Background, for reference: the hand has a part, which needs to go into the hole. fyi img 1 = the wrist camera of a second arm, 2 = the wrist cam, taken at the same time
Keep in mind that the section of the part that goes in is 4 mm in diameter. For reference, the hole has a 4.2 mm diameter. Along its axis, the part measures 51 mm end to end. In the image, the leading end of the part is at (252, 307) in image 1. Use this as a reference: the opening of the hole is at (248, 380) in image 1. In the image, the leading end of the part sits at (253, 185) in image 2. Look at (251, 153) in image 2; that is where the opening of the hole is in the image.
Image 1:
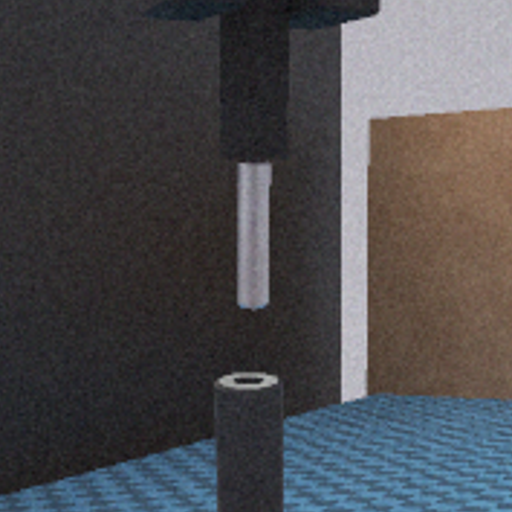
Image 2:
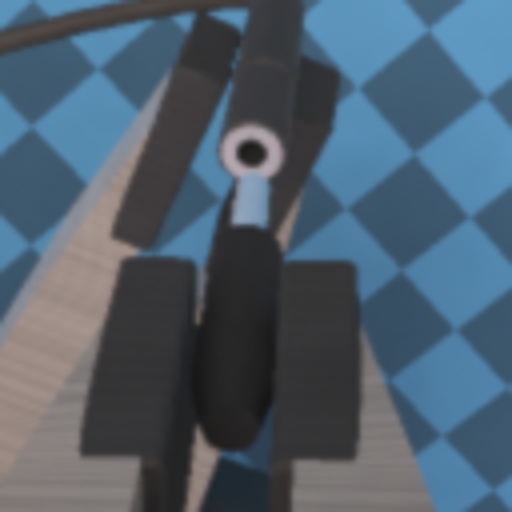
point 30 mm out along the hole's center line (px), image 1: (243, 135)
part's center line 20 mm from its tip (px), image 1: (253, 141)
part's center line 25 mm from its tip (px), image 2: (243, 287)
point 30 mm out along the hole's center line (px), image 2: (230, 275)
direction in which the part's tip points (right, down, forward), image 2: [-0.01, -0.46, 0.89]
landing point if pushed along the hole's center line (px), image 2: (259, 150)
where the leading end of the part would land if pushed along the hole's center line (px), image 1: (253, 379)
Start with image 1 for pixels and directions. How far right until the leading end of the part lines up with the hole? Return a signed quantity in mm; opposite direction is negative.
-0.7
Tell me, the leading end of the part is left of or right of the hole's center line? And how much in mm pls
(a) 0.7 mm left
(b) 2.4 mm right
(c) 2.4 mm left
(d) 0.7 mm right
d
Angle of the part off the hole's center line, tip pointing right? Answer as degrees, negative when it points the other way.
-1
